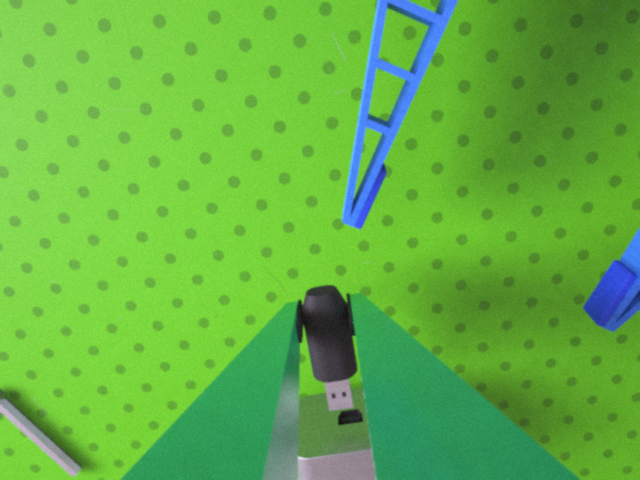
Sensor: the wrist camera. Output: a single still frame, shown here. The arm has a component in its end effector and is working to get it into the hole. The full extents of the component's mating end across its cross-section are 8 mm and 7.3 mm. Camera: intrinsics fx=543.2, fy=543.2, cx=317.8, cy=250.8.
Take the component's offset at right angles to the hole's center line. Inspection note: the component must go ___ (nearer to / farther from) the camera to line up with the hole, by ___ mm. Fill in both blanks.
Farther from, 6 mm
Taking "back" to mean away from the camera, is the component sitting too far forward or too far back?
too far forward
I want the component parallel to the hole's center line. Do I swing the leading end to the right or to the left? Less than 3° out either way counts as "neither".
neither
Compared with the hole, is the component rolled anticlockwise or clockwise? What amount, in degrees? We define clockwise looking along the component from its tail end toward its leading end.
0.0°
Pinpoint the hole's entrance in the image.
x=350, y=416
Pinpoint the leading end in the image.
x=341, y=403
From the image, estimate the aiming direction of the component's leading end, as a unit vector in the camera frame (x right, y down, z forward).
[0.16, 0.94, 0.31]
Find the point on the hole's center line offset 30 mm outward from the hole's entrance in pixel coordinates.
x=336, y=341
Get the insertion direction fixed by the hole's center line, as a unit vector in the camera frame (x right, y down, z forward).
[0.17, 0.93, 0.31]
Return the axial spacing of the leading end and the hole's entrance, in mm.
10 mm
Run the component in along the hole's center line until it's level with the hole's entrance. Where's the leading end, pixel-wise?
x=345, y=427
